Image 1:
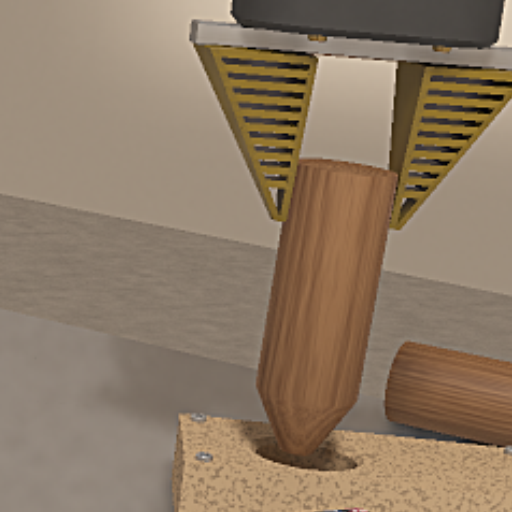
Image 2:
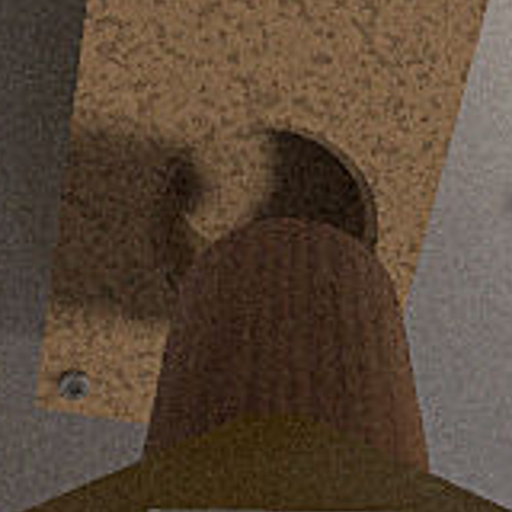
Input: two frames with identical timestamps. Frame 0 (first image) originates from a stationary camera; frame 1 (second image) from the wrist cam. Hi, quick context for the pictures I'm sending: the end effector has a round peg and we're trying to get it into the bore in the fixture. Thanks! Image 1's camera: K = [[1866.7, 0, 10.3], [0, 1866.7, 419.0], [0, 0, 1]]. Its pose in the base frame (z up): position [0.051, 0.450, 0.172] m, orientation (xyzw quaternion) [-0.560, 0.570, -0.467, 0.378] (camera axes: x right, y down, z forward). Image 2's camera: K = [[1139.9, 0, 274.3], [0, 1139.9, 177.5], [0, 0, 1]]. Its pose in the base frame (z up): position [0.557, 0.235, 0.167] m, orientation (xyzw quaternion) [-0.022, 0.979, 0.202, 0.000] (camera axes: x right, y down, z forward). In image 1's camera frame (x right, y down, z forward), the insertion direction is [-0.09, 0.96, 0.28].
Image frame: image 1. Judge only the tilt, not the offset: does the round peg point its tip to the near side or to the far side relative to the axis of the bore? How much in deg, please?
near side, 1°
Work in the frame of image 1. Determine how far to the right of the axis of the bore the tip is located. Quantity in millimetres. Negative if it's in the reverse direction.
-3.2
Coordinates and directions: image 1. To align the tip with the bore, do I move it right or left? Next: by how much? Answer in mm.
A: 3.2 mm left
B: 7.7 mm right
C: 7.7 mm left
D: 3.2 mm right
D
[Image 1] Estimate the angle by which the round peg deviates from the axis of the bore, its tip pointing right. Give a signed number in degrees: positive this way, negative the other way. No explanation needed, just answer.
-2
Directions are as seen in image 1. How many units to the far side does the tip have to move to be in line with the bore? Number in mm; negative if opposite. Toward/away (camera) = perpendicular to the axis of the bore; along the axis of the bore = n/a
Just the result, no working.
4.8
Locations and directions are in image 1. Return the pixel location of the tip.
(296, 450)
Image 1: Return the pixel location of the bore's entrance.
(306, 453)
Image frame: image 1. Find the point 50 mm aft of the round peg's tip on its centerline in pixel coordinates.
(325, 280)
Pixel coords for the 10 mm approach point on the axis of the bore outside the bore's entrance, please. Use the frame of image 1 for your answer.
(311, 420)
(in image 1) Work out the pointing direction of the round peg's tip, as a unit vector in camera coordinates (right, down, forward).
[-0.13, 0.96, 0.27]
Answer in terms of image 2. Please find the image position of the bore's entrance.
(262, 229)
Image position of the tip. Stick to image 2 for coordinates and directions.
(287, 263)
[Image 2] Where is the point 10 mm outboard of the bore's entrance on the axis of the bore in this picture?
(261, 261)
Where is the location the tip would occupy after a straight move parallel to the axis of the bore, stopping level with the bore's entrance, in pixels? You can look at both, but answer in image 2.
(287, 257)
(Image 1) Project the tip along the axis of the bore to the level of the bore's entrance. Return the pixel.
(295, 456)
